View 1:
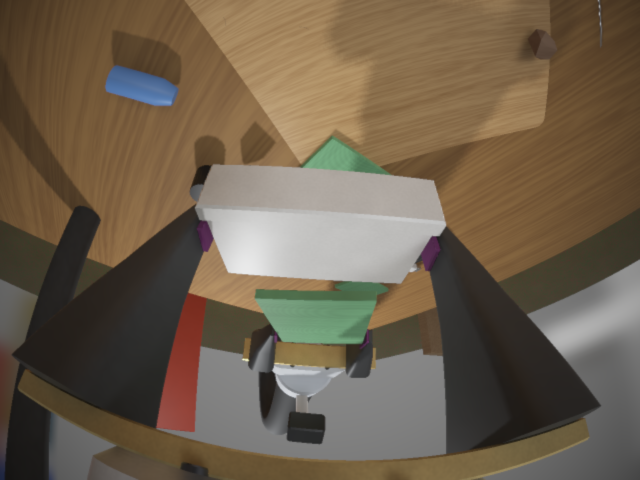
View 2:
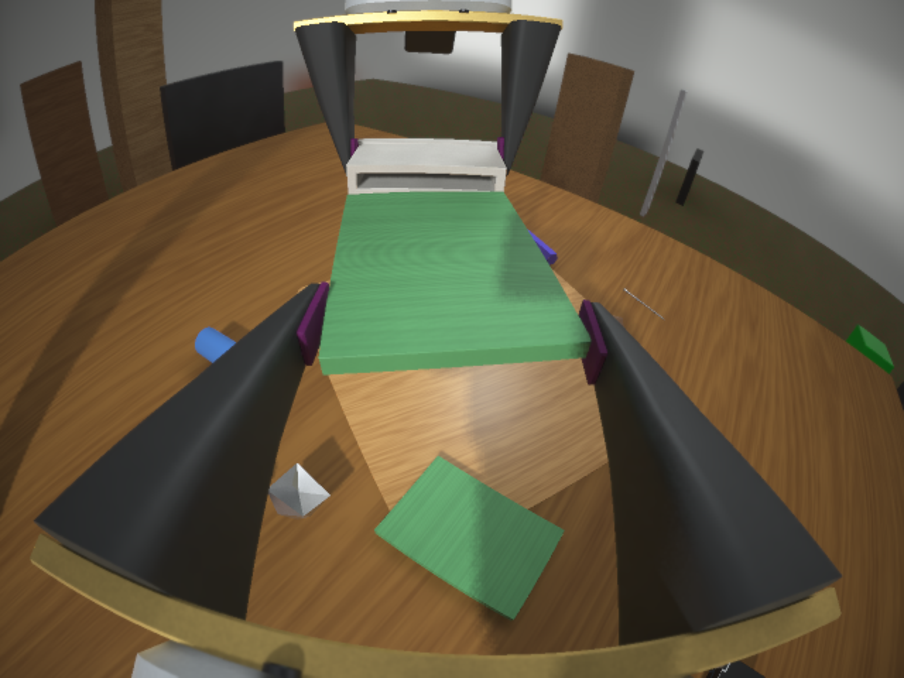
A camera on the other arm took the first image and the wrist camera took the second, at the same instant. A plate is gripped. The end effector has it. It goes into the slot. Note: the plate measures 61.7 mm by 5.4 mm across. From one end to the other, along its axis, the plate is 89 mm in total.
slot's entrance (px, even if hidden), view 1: (316, 262)
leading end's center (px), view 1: (314, 295)
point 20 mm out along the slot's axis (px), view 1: (314, 283)
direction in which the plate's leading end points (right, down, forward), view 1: [-0.05, -0.56, -0.83]
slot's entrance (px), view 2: (425, 181)
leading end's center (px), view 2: (426, 197)
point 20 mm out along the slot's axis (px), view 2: (424, 197)
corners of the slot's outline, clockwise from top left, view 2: (356, 173), (496, 176), (494, 191), (356, 188)
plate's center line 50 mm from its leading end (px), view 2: (440, 263)
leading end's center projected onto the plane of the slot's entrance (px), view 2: (427, 174)
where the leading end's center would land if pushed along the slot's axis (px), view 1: (317, 269)
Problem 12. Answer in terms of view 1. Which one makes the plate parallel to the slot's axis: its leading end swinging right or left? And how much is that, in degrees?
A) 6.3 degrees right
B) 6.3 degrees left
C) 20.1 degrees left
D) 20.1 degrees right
A
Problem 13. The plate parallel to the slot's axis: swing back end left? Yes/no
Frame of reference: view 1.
yes
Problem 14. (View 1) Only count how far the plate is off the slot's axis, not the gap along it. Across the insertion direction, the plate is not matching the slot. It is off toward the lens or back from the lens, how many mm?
Toward the lens, 3.2 mm.
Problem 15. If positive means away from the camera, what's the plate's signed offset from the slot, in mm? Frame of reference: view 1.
-3.2 mm
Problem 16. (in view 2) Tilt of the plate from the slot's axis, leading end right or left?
left
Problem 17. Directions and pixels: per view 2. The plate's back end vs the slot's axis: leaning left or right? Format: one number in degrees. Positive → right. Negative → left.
+6.3
